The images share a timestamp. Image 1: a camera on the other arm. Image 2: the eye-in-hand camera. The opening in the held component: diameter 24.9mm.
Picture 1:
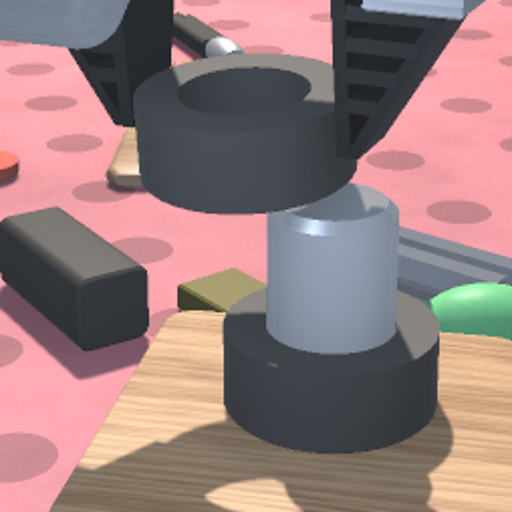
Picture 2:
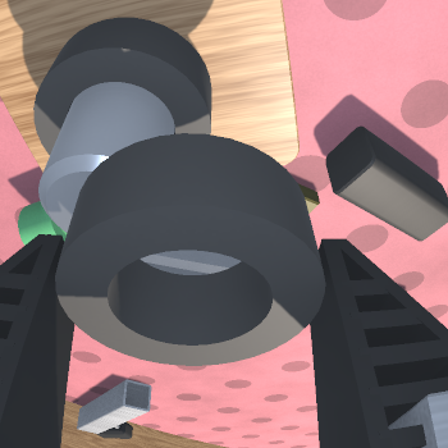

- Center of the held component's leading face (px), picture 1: [248, 168]
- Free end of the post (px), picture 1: [333, 200]
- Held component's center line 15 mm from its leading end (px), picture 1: [244, 93]
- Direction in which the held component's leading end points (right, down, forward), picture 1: [0.05, 0.94, 0.35]
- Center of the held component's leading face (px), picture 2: [191, 230]
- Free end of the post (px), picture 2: [99, 212]
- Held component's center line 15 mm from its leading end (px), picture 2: [190, 301]
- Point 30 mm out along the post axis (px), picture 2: [66, 365]
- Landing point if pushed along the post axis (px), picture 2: [192, 214]
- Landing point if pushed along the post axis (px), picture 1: [248, 186]
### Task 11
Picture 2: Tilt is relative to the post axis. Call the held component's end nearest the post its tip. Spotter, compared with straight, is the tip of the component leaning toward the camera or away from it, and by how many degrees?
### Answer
Away from the camera, 5.1°
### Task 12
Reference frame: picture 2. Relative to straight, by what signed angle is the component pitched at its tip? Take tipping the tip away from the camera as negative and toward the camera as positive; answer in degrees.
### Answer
-5.1°
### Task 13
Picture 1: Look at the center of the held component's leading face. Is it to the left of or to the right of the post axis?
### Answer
Left
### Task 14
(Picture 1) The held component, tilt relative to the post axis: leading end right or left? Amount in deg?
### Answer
Right, 3.1 degrees
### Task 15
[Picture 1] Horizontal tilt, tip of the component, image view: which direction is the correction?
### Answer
Left
